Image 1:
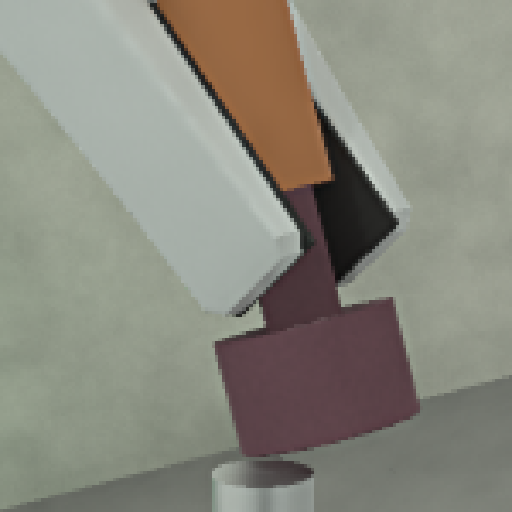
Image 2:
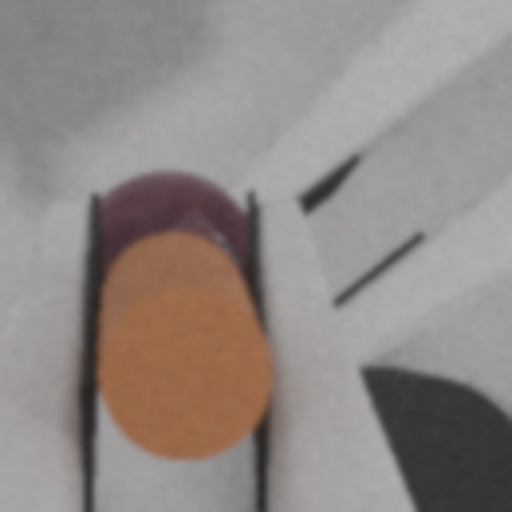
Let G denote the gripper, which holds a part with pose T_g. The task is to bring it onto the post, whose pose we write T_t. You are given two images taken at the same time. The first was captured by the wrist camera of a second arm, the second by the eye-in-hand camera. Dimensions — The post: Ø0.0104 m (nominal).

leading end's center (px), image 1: (331, 432)
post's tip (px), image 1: (262, 473)
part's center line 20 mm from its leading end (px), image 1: (284, 246)
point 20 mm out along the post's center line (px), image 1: (259, 278)
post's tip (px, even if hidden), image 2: (249, 292)
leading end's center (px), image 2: (167, 264)
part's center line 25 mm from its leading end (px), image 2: (173, 304)
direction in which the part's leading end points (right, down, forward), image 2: [-0.04, -0.02, 1.00]
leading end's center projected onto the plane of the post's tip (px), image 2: (167, 268)
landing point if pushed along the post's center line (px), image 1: (331, 458)
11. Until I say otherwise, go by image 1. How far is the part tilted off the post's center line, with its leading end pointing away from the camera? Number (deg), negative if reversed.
-9
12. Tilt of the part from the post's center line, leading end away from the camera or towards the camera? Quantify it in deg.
9 degrees towards
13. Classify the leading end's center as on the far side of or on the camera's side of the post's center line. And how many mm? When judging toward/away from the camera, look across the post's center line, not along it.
5.2 mm to the far side
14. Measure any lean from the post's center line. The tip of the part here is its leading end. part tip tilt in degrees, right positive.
14
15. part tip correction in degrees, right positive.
-14
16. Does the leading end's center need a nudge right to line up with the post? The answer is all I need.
no
